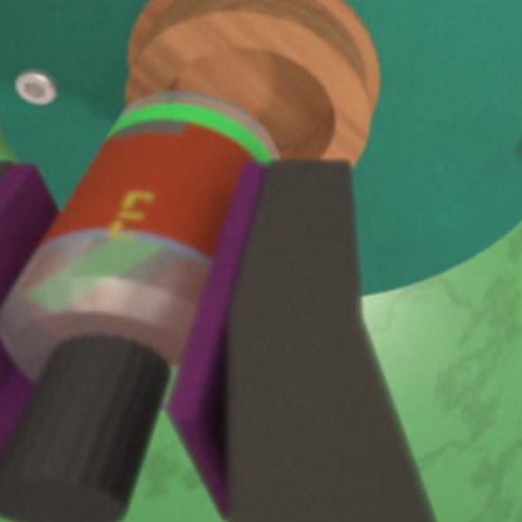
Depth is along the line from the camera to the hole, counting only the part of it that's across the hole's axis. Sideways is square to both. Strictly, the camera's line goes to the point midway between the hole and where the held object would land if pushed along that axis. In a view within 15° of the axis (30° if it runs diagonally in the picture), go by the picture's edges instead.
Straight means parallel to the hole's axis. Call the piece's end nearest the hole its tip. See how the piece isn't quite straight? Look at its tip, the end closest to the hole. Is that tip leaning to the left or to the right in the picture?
Right
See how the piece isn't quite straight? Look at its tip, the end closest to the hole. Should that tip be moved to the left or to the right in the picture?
Left
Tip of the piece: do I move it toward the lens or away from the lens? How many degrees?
Away from the lens, 2°
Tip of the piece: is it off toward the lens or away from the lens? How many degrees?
Toward the lens, 2°
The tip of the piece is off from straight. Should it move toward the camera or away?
away
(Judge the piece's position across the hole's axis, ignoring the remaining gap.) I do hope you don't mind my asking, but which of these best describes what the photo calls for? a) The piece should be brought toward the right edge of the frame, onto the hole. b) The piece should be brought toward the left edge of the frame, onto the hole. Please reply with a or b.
a
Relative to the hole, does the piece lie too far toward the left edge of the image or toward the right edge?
It lies too far toward the left edge.
